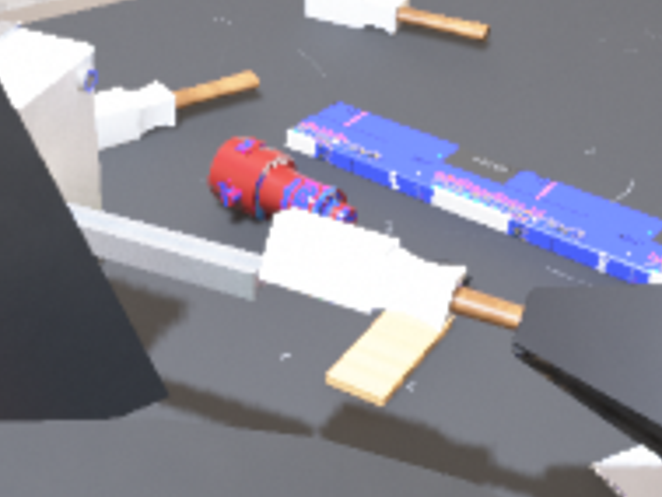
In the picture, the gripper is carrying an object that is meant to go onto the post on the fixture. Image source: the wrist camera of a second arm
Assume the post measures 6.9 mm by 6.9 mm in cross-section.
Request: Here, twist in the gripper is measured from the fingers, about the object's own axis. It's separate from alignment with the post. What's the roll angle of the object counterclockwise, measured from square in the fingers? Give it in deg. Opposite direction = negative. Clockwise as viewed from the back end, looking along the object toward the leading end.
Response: 21

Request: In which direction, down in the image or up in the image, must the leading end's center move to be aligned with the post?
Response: Down

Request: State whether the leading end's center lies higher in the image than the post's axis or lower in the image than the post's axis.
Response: Higher

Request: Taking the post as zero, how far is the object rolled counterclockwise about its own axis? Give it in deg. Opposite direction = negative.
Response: -25

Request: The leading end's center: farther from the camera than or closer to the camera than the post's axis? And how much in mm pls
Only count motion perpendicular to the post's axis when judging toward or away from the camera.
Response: Hard to tell from this view: somewhere between 9.0 mm closer and 1.0 mm farther. A closer look or another angle would help.

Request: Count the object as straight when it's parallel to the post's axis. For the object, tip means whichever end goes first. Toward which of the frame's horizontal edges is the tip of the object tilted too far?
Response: Toward the top edge

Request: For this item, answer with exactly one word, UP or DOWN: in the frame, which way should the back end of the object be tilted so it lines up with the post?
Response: UP
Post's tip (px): (260, 278)
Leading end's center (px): (276, 242)
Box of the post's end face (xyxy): [253, 257, 267, 300]
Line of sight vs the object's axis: 77°
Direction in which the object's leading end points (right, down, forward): [-0.92, -0.30, 0.25]
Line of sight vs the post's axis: 72°
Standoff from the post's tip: 1.8 mm
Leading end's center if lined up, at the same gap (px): (268, 281)
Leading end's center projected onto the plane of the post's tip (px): (268, 240)
